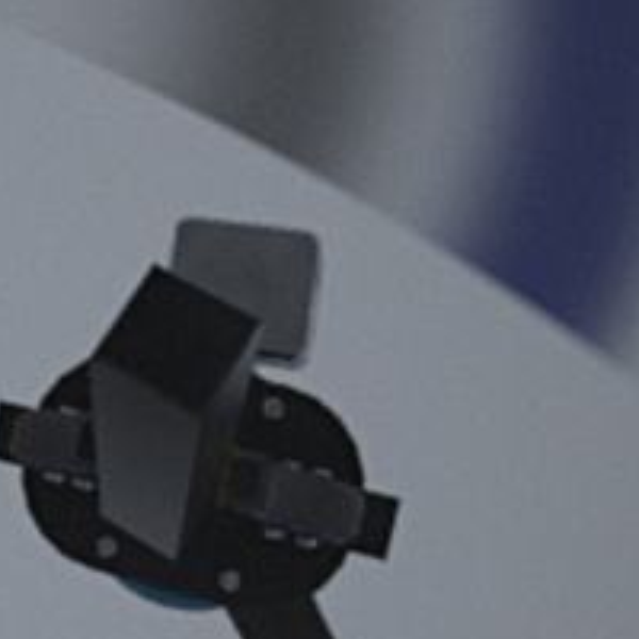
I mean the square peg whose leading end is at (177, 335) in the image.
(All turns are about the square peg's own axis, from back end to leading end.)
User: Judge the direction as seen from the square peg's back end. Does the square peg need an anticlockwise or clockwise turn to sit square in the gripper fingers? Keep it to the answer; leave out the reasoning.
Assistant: Clockwise
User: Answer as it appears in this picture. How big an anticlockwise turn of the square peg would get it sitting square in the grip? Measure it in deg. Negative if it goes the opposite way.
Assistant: 17
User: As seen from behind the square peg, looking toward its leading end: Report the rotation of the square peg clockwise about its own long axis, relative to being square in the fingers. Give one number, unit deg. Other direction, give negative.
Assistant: -17
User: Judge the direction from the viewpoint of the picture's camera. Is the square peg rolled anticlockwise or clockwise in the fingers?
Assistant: Clockwise
